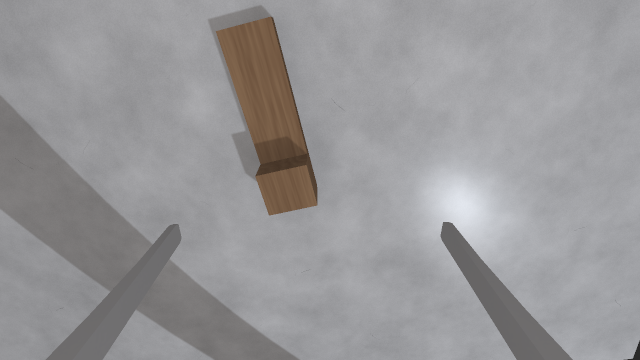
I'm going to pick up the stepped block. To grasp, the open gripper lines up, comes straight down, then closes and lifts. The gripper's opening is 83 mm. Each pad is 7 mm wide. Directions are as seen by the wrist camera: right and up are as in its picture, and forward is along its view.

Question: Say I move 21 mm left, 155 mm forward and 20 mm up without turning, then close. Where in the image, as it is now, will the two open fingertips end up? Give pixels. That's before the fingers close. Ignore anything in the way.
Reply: (241, 175) and (341, 174)

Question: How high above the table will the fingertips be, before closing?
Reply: 19 mm

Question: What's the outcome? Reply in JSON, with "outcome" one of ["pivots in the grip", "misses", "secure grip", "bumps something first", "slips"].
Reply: {"outcome": "secure grip"}

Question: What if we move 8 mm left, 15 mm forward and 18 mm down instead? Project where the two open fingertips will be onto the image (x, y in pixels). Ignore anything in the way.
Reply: (175, 274) and (403, 271)

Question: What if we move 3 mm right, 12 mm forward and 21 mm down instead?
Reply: (203, 283) and (435, 281)

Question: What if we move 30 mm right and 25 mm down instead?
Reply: (274, 311) and (534, 308)

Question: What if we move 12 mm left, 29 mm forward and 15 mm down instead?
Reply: (183, 255) and (385, 253)

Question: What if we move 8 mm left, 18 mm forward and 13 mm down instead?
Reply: (181, 257) and (402, 255)

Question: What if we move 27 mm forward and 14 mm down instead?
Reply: (210, 253) and (415, 251)

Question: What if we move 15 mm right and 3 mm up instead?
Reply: (226, 221) and (487, 219)

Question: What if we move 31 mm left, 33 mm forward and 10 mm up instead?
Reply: (141, 194) and (337, 193)
